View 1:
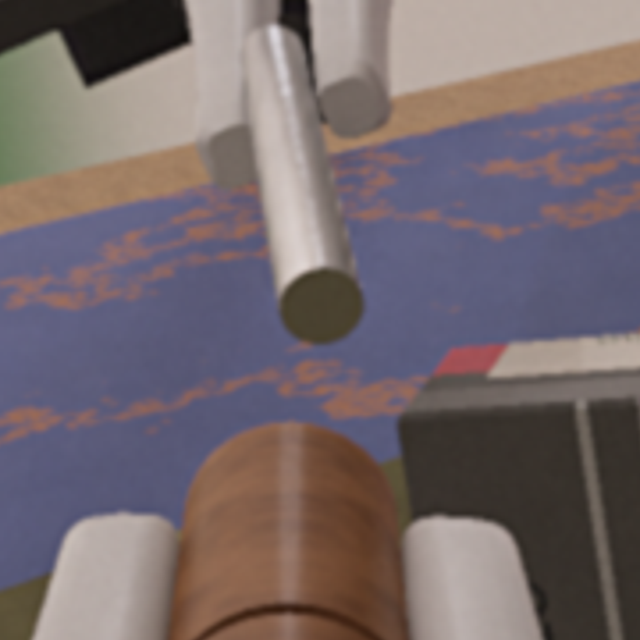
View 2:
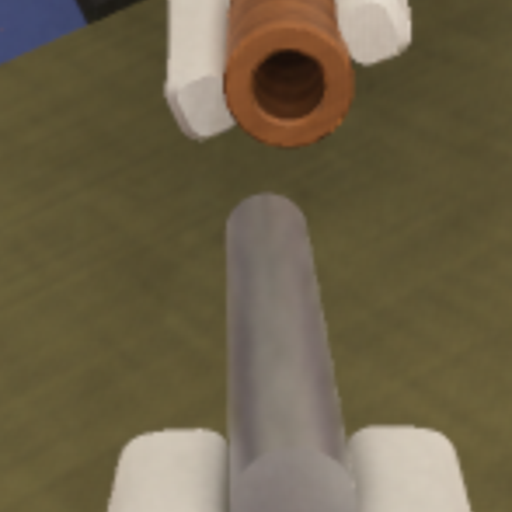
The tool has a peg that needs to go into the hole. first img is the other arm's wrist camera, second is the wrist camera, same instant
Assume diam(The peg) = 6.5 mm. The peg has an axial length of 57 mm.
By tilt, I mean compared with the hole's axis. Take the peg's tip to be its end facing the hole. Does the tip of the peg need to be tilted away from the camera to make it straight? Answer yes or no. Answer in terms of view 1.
no

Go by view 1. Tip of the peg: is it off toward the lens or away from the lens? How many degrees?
Away from the lens, 6°

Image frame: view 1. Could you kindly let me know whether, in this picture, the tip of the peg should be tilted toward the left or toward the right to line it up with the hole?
The tip should be tilted toward the left.

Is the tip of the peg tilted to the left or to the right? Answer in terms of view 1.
The tip is tilted to the right.

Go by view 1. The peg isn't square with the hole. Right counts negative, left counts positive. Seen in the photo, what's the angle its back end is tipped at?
5°

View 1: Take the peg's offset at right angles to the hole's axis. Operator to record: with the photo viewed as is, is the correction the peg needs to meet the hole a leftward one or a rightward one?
Leftward

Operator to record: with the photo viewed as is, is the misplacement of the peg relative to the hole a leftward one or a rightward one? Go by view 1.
Rightward
